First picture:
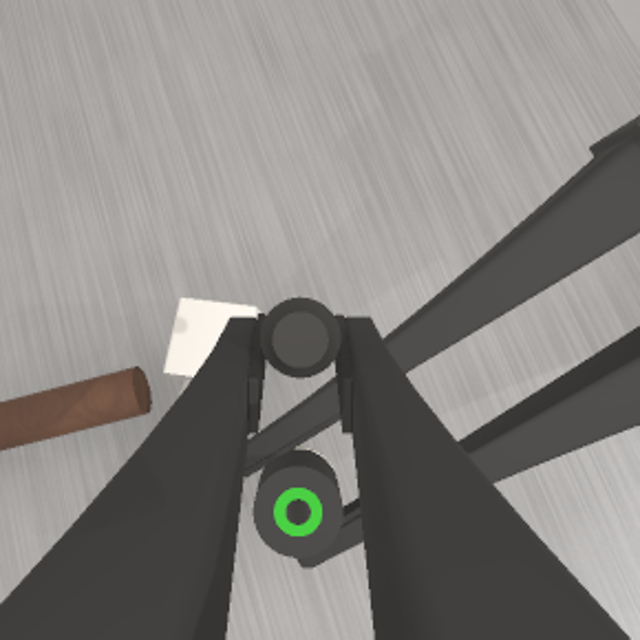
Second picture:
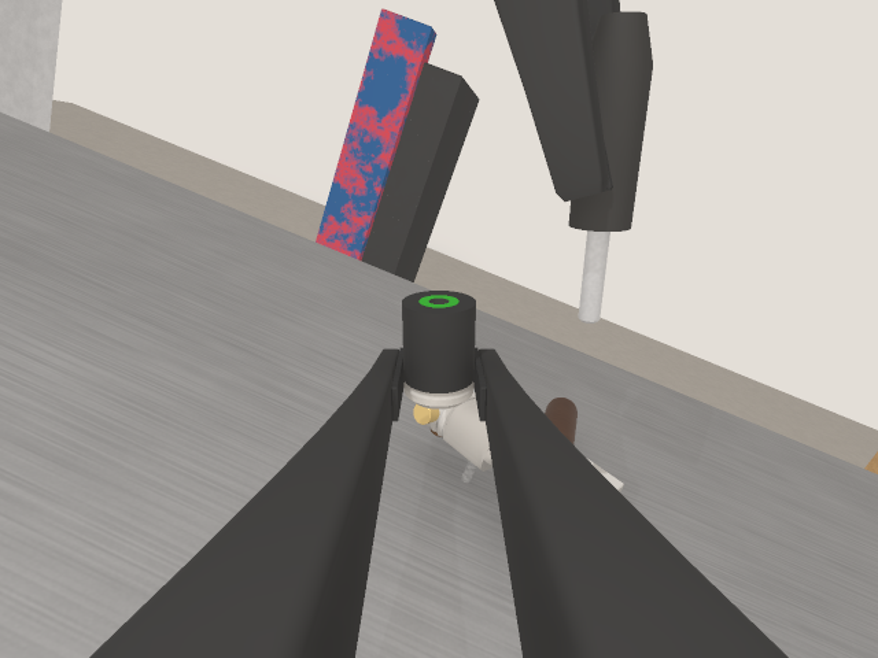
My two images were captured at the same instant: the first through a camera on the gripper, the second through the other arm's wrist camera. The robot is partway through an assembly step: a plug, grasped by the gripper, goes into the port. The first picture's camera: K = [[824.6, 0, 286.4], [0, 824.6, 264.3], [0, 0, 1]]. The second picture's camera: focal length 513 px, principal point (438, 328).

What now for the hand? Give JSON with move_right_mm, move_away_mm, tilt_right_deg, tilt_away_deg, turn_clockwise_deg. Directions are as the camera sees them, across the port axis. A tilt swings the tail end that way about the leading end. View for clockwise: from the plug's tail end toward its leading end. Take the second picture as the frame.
{"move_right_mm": -30.9, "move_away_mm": 14.3, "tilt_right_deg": 0, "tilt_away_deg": 0, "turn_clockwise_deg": 0}
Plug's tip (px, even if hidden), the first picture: (300, 328)
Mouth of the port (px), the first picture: (298, 512)
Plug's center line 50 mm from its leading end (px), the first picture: (300, 339)
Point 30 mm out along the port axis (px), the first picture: (297, 562)
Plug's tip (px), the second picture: (588, 321)
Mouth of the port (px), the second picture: (438, 301)
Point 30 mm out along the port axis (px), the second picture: (438, 161)
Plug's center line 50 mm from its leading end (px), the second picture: (622, 19)
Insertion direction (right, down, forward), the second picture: [0.00, 0.93, 0.36]
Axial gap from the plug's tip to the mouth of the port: 2.1 mm
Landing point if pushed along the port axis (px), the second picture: (587, 331)
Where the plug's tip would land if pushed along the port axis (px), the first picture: (300, 328)
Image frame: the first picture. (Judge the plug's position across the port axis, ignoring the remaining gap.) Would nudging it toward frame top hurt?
Yes
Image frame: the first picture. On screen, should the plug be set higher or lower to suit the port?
lower
